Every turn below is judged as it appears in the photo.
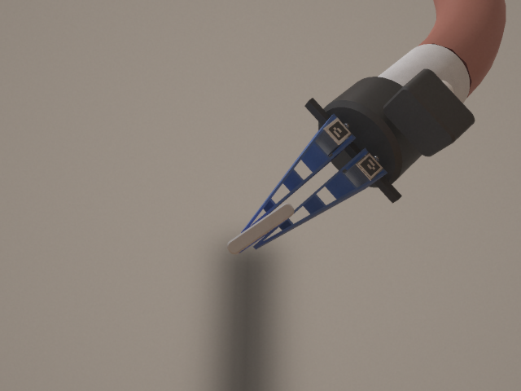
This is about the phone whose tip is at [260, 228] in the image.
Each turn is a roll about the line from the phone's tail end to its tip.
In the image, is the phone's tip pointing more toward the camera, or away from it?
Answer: toward

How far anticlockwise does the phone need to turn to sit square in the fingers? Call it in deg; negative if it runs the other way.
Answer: 7
